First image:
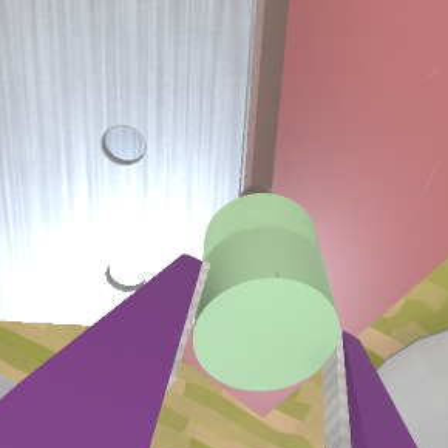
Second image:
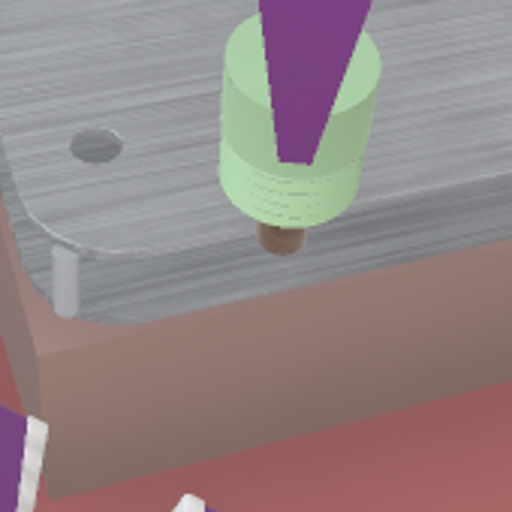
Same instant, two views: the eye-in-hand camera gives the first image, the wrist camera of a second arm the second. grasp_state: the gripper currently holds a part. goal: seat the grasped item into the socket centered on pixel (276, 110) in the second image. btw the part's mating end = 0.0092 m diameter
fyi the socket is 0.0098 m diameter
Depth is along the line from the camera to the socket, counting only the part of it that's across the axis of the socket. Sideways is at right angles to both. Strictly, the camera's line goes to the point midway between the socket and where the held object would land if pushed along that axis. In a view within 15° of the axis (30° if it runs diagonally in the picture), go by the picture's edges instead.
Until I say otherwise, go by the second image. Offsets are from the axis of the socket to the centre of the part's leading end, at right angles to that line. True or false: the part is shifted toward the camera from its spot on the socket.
True

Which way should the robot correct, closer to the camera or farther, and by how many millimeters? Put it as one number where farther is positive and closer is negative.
+34 mm

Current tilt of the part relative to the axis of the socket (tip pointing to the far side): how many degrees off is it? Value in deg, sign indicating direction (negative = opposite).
+5.1

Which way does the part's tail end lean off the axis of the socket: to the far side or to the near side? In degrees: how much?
Near side, 5.1°
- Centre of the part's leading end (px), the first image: [257, 199]
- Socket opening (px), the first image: [123, 145]
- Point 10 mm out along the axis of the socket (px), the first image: [110, 163]
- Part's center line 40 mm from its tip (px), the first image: [266, 317]
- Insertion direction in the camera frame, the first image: [-0.05, -0.35, 0.94]
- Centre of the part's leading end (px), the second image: [281, 235]
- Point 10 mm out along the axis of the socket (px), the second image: [280, 72]
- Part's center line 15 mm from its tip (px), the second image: [287, 181]
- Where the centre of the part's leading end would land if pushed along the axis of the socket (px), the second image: [280, 239]
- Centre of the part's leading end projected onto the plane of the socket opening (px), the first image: [258, 197]
